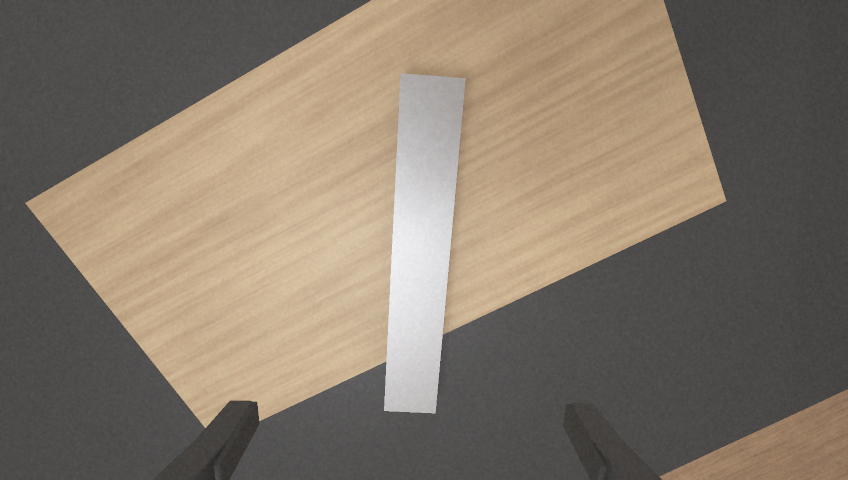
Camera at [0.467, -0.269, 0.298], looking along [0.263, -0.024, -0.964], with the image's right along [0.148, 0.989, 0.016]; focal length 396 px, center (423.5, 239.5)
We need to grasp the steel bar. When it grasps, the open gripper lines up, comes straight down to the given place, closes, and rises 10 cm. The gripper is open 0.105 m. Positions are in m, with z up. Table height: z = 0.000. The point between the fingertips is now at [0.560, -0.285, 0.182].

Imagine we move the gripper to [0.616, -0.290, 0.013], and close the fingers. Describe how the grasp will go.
It swings in the fingers, since they grip too far from its center of mass.

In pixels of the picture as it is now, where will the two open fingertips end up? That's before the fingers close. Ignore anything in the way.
[353, 327] and [485, 328]

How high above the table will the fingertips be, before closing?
0.013 m

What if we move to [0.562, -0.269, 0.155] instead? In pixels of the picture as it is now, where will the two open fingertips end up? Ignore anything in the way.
[325, 367] and [580, 369]
